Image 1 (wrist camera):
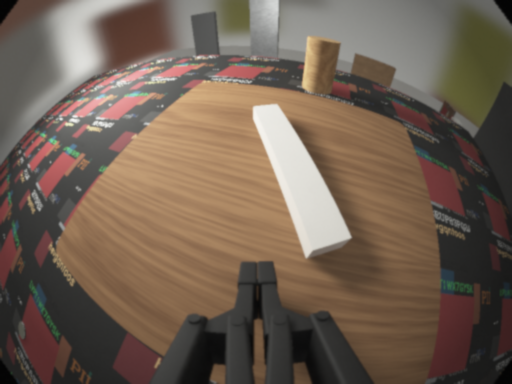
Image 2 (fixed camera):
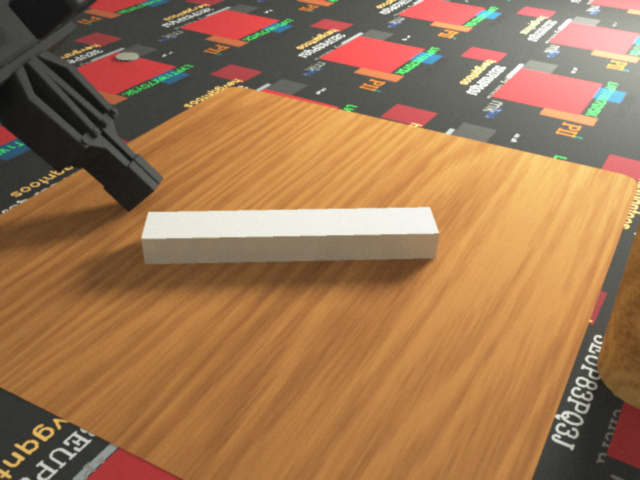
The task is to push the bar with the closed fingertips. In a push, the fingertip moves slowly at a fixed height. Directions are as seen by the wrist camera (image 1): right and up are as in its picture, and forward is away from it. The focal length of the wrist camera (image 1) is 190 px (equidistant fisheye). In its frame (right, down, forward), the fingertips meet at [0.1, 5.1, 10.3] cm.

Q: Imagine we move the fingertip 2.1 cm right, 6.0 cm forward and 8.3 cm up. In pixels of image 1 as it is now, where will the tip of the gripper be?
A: [280, 156]

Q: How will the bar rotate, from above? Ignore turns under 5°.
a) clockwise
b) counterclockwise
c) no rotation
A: c

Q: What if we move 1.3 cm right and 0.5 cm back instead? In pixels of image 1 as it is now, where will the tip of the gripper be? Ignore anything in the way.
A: [281, 283]
